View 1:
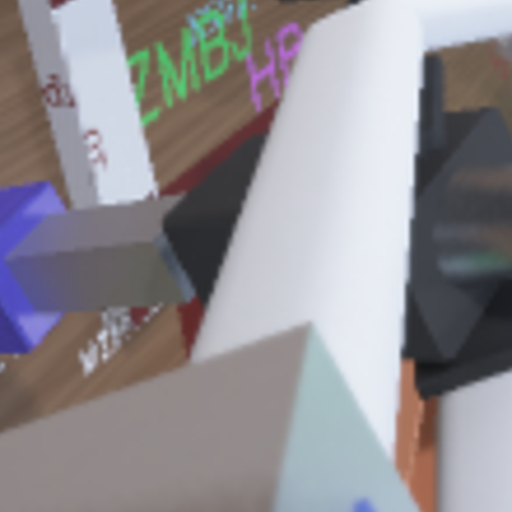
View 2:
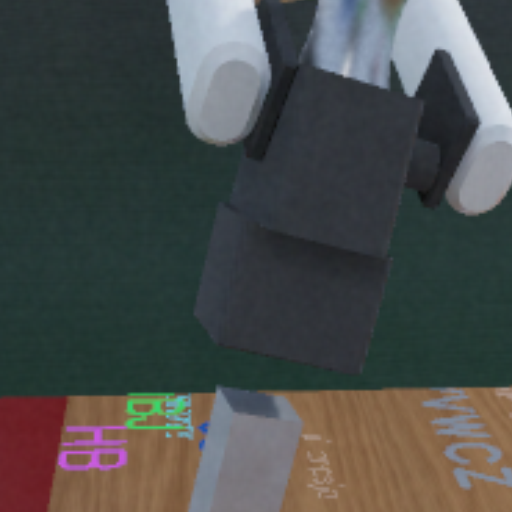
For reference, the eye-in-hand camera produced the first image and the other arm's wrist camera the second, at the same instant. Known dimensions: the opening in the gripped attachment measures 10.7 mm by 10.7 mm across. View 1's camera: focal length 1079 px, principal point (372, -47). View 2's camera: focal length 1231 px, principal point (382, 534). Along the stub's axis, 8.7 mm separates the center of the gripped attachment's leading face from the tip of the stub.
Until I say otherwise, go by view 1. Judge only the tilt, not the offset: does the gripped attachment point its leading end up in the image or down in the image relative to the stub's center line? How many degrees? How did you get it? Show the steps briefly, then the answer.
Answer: Leading end at (242, 241)
30 mm back along its center line: (436, 226)
If it were straight, that would be at (449, 217)
The difference has a component of 7.5 px down in the image
At about 9.43 px/mm, that's 7.5 / 9.43 = 0.8 mm
Its tail end leans asin(0.8 / 30) = 2° that way, so its leading end points up in the image
Answer: 2° up
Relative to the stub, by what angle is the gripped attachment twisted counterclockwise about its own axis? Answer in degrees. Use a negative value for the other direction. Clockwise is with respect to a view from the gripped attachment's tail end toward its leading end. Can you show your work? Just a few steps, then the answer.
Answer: Across its leading end, its midline runs from (208, 173) to (276, 307)
Matched to the stub, that would run from (205, 176) to (278, 303)
So it's rolled about 4° clockwise
Answer: -4
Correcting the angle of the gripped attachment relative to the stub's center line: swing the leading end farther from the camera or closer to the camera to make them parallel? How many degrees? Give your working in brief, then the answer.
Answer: Leading end at (242, 241)
30 mm back along its center line: (436, 226)
If it were straight, that would be at (449, 217)
The difference has a component of 12.5 px closer to the camera
At about 4.62 px/mm, that's 12.5 / 4.62 = 2.7 mm
Its tail end leans asin(2.7 / 30) = 5° that way, so its leading end points farther from the camera
Answer: 5° closer
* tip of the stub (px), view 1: (191, 246)
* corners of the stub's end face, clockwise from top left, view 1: (194, 191), (227, 252), (188, 303), (152, 240)
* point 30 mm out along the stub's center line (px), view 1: (383, 224)
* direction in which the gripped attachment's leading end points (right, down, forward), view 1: [-0.77, 0.21, 0.60]
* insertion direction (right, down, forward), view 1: [-0.82, 0.23, 0.52]
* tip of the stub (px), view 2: (260, 404)
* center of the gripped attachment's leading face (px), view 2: (274, 344)
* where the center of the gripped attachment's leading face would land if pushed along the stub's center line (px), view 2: (259, 404)
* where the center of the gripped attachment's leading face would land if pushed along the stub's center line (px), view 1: (191, 247)
